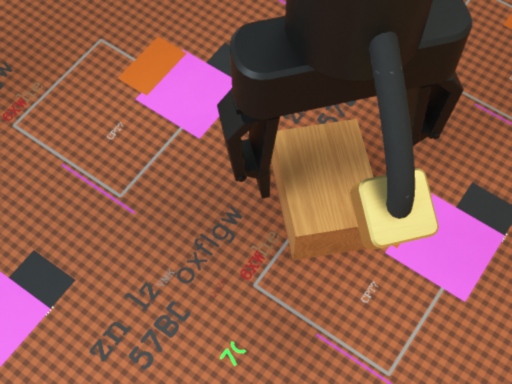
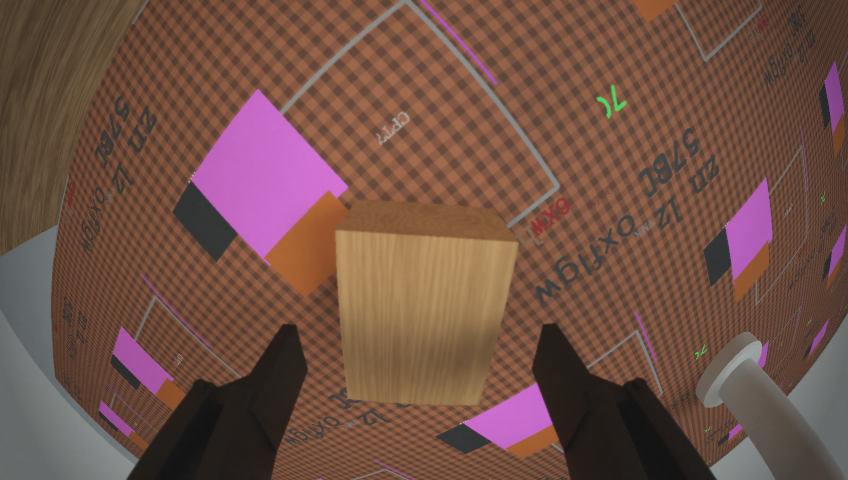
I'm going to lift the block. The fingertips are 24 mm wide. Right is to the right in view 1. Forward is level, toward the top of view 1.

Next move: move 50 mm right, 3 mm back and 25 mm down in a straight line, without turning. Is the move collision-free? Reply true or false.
false
